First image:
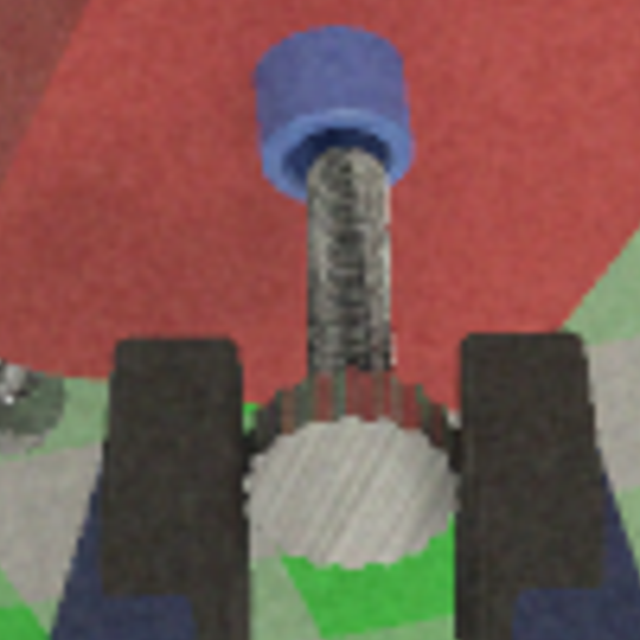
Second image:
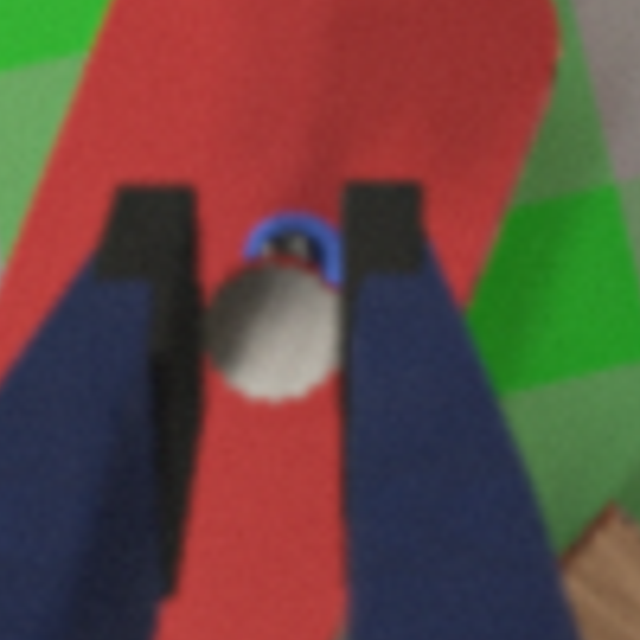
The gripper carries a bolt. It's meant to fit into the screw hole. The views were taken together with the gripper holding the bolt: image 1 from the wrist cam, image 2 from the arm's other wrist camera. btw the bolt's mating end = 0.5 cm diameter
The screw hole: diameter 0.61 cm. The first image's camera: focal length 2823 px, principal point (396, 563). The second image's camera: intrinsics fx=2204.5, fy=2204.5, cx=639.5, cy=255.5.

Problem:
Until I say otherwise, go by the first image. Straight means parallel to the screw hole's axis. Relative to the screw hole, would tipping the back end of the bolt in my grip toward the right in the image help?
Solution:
Yes
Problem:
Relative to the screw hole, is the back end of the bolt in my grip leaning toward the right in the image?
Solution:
No
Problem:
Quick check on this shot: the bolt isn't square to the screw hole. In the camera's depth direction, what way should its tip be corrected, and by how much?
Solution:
Toward the camera, 14°
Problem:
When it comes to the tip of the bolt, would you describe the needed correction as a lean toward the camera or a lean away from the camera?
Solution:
Toward
